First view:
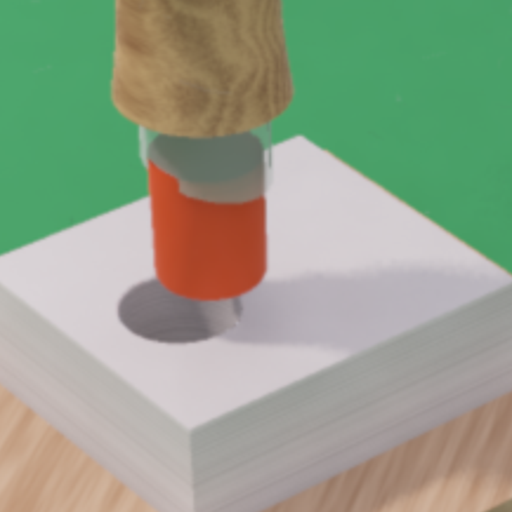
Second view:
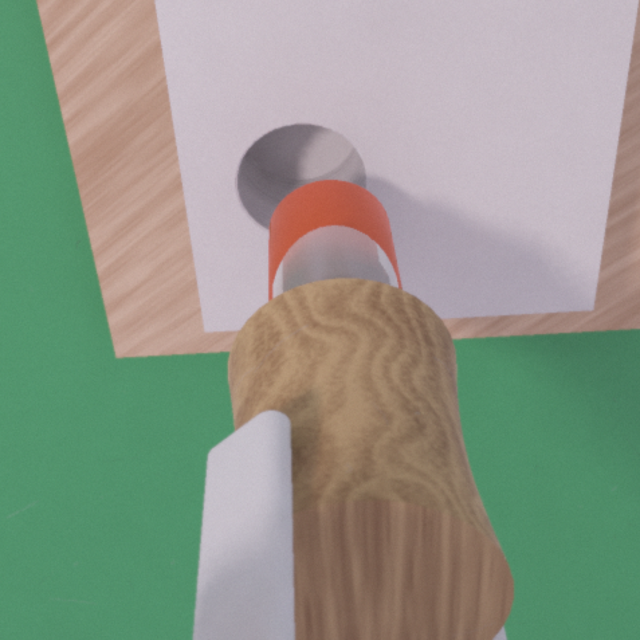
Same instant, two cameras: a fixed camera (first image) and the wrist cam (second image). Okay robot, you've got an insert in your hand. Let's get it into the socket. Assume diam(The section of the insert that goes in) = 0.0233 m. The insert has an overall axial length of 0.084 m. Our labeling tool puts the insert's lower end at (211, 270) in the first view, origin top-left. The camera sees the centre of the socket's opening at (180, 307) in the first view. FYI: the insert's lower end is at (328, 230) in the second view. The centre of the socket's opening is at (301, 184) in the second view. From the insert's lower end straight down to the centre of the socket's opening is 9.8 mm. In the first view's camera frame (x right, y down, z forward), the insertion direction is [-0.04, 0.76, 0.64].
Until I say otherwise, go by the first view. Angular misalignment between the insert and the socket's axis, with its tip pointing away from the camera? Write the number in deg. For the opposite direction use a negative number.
0
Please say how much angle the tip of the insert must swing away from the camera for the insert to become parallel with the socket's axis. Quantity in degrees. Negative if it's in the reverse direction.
0
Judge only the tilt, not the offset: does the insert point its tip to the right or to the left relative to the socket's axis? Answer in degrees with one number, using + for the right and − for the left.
0
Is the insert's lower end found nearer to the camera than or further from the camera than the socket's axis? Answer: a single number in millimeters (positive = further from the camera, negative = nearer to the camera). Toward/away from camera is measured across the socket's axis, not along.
-1.5
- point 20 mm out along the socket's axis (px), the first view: (175, 225)
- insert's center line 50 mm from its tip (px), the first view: (201, 55)
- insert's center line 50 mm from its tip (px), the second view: (344, 406)
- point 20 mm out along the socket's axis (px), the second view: (303, 238)
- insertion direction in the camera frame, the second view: [0.01, -0.57, 0.82]
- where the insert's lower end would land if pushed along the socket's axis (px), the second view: (326, 204)
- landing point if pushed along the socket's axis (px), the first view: (213, 310)
